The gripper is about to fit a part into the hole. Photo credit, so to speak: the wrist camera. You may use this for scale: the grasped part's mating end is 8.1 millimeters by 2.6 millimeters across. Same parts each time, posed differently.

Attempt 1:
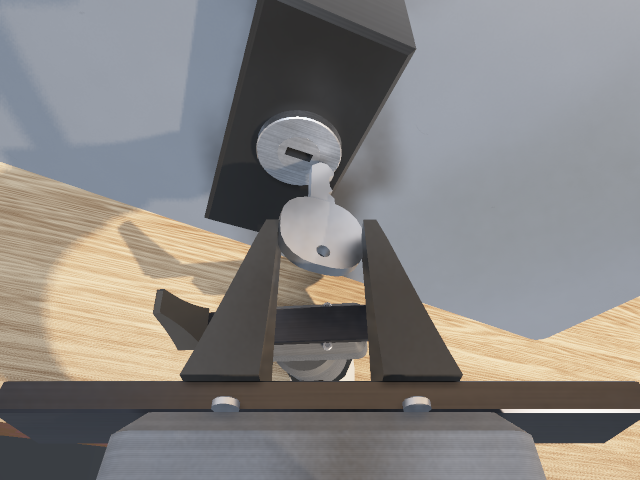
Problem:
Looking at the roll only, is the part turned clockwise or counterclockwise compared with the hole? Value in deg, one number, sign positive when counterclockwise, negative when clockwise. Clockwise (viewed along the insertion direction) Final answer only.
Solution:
0
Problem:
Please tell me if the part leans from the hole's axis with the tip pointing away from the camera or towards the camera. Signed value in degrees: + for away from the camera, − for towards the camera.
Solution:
2
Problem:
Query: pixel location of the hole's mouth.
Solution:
(298, 154)
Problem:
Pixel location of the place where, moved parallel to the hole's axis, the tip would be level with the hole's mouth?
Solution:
(322, 162)

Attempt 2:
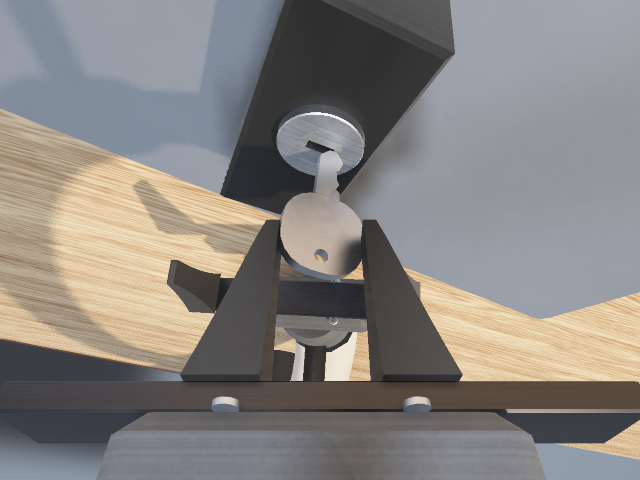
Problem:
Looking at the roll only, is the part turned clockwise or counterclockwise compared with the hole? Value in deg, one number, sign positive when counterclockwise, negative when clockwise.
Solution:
0
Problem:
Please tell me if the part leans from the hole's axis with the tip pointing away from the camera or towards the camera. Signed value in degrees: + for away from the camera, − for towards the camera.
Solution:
0
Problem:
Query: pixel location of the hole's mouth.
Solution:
(319, 148)
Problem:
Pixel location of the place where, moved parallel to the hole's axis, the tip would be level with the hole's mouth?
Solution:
(332, 153)

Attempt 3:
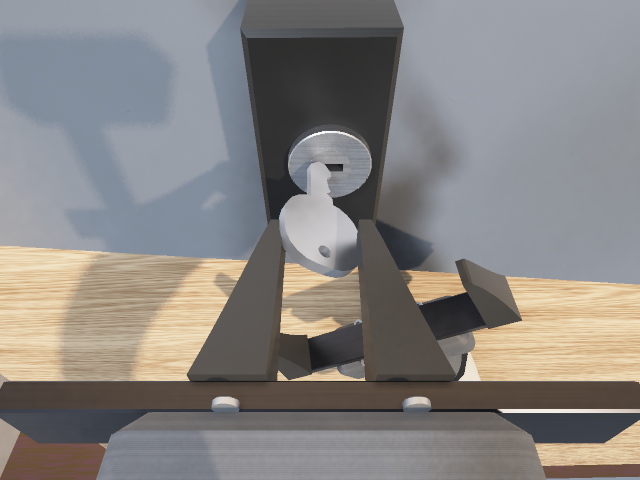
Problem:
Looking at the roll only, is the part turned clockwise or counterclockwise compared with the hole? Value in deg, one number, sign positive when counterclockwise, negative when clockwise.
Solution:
-31
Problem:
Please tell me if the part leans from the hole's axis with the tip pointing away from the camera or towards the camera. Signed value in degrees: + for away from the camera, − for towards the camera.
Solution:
0
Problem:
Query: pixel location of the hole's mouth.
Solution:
(329, 167)
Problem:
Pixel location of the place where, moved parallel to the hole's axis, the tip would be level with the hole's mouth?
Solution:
(319, 164)

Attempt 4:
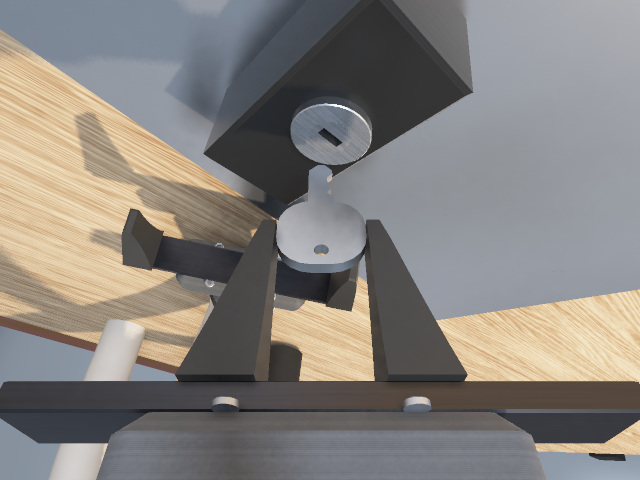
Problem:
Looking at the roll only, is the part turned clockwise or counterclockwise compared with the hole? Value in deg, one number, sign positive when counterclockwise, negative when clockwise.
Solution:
43
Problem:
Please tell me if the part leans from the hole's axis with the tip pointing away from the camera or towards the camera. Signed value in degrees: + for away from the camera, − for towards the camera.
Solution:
13
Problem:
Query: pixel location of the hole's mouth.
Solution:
(330, 137)
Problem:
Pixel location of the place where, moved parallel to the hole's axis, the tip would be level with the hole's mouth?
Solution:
(325, 142)
